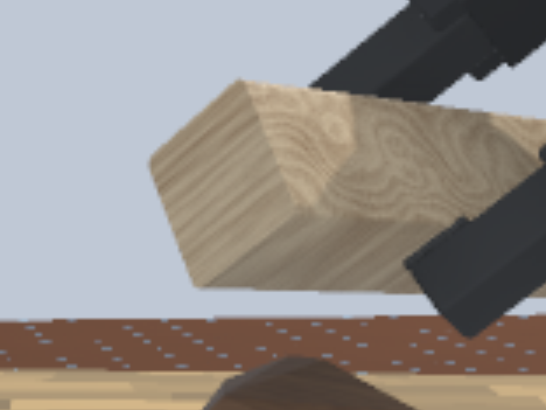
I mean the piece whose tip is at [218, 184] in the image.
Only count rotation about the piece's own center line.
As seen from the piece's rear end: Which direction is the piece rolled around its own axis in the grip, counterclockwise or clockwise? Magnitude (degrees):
16 deg counterclockwise
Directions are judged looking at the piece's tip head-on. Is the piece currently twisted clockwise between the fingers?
Yes
